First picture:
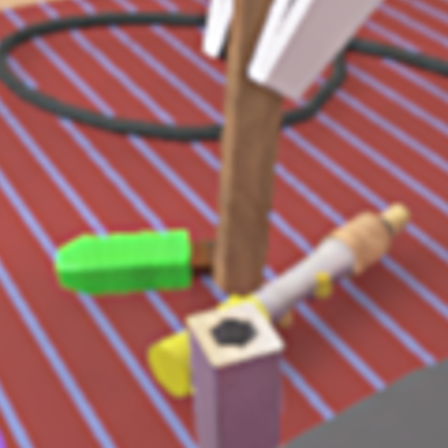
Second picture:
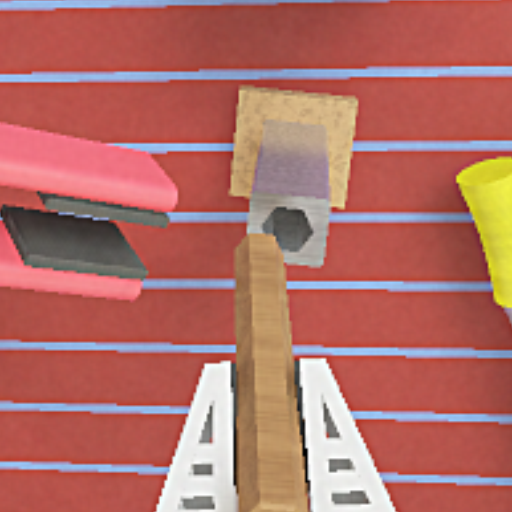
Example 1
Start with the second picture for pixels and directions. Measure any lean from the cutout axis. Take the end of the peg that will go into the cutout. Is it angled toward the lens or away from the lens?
Toward the lens
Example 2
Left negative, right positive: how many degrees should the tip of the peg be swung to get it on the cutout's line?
5.4°
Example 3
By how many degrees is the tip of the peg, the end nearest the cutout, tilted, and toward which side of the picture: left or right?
5.4° to the left
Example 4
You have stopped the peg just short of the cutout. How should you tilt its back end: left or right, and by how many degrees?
Left, 5.4°
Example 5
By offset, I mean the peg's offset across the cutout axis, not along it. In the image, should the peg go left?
No
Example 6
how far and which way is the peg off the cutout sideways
4.3 mm left
